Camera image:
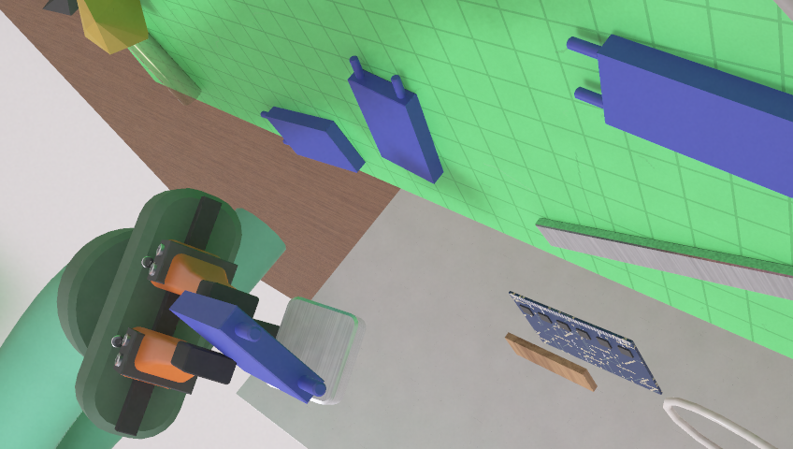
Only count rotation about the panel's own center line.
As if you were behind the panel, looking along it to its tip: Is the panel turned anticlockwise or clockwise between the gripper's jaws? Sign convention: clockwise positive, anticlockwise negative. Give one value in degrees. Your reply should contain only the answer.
-21
